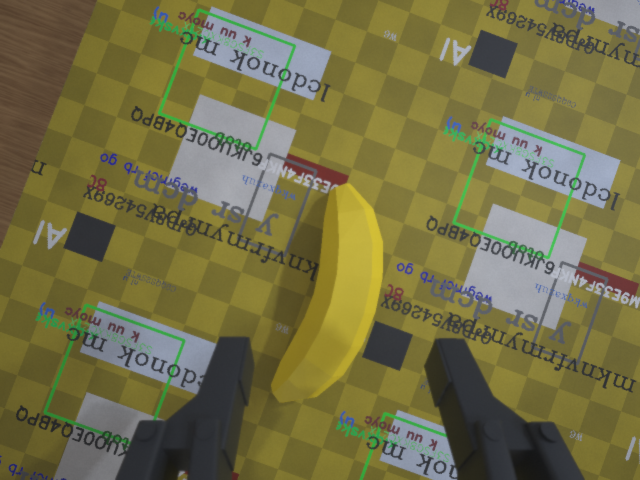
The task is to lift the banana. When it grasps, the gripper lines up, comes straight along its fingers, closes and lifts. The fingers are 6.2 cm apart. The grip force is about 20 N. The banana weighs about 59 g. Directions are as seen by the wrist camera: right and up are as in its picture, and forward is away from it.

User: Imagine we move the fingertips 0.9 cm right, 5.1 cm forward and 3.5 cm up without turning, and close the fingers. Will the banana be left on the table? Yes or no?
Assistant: No

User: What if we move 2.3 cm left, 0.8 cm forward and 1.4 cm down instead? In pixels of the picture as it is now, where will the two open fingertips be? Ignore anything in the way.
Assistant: (193, 382) and (359, 383)

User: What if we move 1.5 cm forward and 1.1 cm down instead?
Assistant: (259, 366) and (416, 367)

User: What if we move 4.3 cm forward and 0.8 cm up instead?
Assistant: (270, 304) and (399, 305)

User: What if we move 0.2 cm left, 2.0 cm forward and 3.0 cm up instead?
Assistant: (258, 262) and (409, 263)
